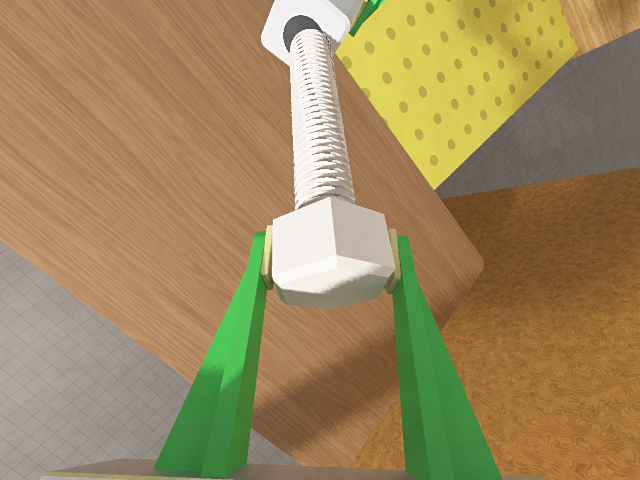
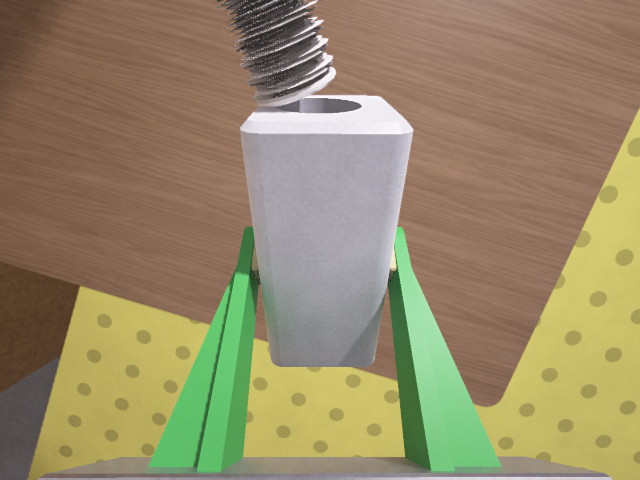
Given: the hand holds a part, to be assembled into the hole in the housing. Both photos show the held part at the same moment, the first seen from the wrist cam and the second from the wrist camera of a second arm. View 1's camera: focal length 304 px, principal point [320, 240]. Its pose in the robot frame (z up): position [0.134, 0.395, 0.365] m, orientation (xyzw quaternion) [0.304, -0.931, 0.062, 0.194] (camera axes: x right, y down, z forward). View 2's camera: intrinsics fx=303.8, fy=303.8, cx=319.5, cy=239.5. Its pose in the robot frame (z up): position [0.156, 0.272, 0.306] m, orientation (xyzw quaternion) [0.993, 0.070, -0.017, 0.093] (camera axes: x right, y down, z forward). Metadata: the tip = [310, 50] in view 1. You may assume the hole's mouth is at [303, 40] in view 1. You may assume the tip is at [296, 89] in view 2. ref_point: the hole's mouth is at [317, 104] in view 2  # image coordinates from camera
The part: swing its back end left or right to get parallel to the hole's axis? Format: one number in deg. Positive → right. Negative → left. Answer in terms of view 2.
19

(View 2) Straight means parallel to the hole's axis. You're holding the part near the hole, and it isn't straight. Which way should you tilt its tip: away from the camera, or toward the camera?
toward

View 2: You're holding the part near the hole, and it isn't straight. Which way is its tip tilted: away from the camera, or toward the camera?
away
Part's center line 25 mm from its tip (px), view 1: [313, 82]
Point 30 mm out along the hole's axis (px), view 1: [282, 72]
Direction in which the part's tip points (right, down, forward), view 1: [-0.07, -0.86, 0.50]
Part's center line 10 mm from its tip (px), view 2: [279, 40]
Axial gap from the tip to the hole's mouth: 3 mm
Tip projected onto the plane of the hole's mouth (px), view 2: [296, 104]
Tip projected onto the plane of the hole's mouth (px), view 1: [312, 47]

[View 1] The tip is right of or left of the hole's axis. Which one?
Right

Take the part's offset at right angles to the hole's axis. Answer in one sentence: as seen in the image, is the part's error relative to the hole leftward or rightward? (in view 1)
Its error is rightward.

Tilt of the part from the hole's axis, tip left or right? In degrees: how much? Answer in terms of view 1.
19° left
